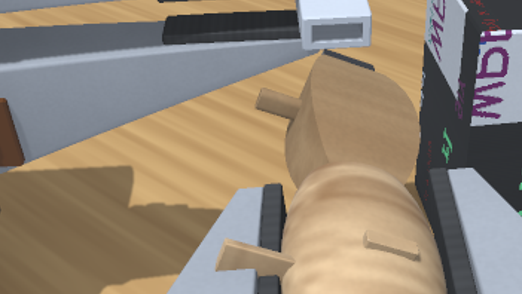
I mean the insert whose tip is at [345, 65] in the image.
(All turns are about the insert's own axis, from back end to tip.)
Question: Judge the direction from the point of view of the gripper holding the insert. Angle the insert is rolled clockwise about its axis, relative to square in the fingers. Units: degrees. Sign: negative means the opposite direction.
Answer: 27
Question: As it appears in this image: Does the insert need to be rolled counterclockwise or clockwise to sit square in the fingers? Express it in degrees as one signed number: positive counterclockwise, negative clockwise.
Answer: 27
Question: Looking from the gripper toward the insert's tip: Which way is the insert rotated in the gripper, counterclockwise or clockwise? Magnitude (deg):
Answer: 27° clockwise
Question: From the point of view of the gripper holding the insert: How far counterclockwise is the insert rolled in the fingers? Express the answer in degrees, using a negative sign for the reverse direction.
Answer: -27
